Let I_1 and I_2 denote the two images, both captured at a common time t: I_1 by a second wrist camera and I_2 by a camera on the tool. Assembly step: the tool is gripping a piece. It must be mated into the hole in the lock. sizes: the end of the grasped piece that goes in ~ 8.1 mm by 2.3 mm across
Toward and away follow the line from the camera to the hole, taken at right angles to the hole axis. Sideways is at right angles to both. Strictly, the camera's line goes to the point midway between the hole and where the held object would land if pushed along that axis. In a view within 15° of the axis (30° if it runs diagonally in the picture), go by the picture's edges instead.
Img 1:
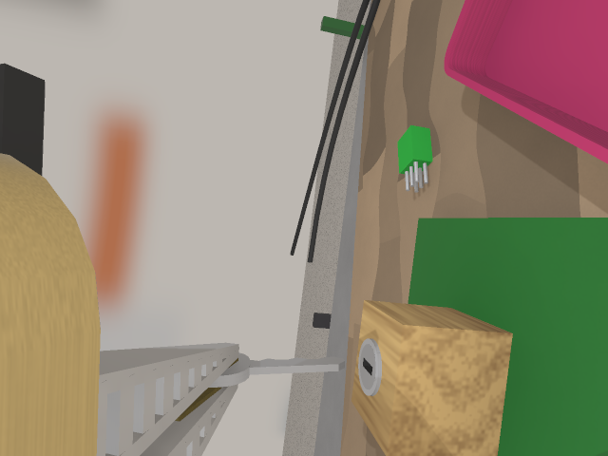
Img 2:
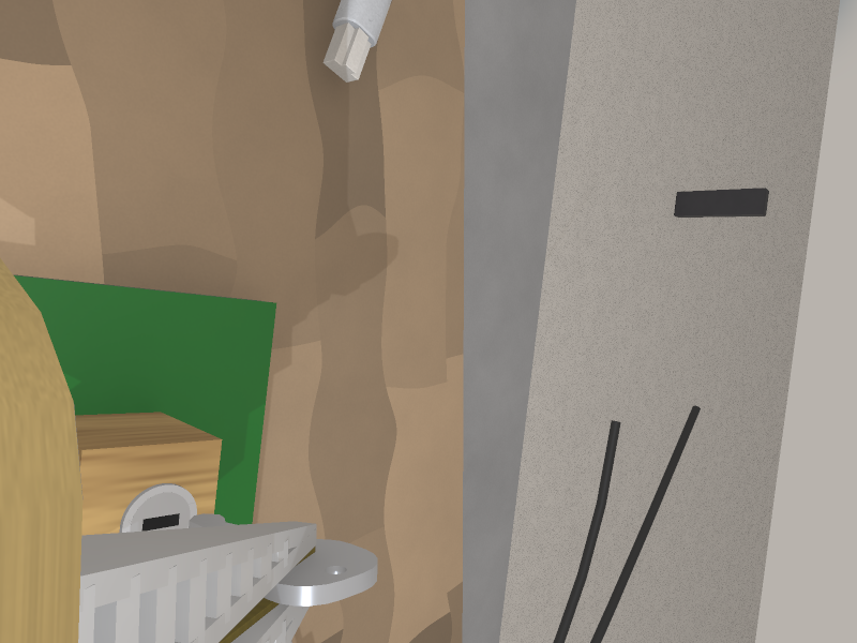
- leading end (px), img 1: [343, 363]
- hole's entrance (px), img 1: [367, 366]
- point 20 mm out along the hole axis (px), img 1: [308, 363]
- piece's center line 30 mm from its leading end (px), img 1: [255, 366]
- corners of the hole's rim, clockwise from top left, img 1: [363, 357], [372, 367], [371, 376], [362, 365]
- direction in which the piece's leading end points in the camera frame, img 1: [0.98, 0.03, 0.17]
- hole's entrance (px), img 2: [161, 522]
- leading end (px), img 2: [199, 519]
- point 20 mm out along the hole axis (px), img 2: [202, 552]
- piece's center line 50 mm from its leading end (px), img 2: [336, 579]
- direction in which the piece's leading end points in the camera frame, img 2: [-0.74, -0.01, 0.68]
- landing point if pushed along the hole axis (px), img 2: [186, 511]
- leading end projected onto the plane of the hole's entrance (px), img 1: [360, 364]
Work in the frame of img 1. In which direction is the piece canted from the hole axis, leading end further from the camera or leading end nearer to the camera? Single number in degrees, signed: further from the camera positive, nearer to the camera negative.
-2
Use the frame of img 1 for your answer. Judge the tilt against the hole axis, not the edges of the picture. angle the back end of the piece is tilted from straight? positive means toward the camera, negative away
-2°
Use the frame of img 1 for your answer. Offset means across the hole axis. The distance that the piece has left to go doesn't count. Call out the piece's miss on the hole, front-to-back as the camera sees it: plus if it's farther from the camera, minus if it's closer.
+6.3 mm
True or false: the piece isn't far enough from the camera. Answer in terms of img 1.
False
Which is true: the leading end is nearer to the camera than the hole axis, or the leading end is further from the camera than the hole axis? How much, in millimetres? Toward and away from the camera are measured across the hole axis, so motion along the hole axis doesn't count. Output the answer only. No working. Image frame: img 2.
further, 3.8 mm
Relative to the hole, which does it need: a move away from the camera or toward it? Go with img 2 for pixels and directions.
toward
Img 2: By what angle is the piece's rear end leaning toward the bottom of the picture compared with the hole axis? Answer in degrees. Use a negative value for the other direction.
-5
